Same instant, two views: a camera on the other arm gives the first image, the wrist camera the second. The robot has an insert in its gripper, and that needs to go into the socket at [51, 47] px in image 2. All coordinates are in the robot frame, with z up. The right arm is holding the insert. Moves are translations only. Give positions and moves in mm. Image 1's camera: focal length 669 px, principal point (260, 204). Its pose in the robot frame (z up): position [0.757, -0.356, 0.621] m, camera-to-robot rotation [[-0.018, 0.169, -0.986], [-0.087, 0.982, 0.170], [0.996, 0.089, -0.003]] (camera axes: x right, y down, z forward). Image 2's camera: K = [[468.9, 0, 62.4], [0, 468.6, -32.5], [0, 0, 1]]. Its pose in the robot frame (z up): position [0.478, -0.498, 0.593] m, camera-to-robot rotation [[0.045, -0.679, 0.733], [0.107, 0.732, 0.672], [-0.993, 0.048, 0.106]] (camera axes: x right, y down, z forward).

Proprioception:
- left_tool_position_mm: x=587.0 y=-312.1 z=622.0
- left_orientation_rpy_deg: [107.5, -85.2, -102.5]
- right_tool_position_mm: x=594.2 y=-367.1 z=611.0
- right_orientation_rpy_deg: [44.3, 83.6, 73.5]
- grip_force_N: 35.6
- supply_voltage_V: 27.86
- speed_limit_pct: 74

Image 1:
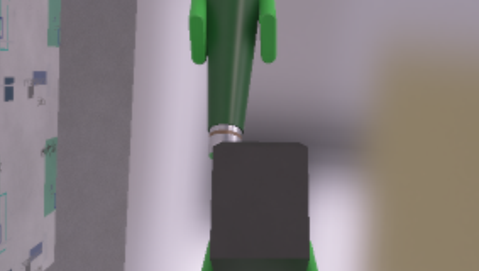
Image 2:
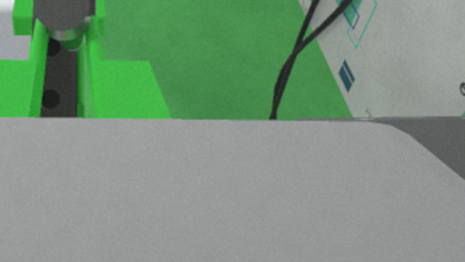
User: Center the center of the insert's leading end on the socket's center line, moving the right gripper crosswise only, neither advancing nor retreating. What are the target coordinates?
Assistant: x=592.7 y=-367.2 z=620.2
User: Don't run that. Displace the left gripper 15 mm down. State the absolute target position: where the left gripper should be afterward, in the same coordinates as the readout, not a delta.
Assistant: x=587.0 y=-312.1 z=607.0
